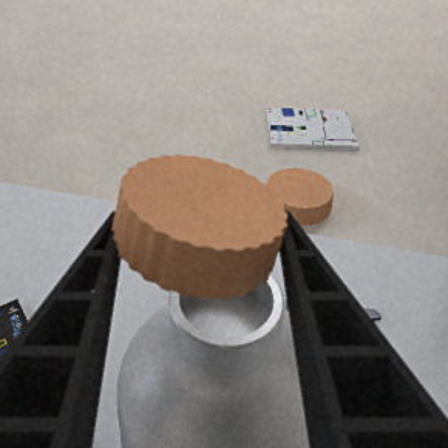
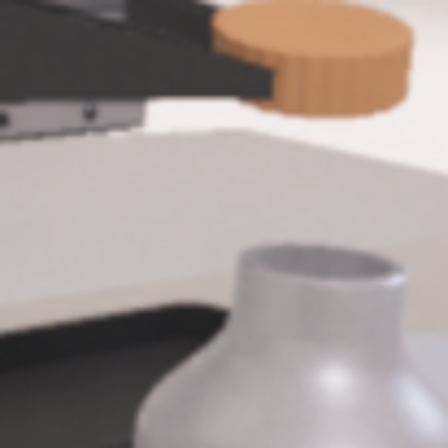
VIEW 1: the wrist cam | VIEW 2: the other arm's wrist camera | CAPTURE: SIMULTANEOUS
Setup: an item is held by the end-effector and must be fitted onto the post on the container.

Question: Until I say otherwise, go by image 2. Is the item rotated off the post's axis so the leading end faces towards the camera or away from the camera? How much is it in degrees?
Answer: 14.0° away
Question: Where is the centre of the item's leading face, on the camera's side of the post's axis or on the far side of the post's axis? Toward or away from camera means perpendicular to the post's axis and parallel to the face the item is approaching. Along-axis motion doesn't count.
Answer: Far side
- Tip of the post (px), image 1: (226, 296)
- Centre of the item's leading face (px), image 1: (193, 240)
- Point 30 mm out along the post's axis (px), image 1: (228, 226)
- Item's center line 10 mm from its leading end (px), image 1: (201, 209)
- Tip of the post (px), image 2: (322, 261)
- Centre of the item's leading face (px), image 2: (310, 84)
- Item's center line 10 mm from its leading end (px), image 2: (313, 43)
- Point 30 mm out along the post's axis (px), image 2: (335, 128)
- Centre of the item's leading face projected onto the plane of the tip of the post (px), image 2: (296, 243)
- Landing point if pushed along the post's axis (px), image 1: (194, 333)
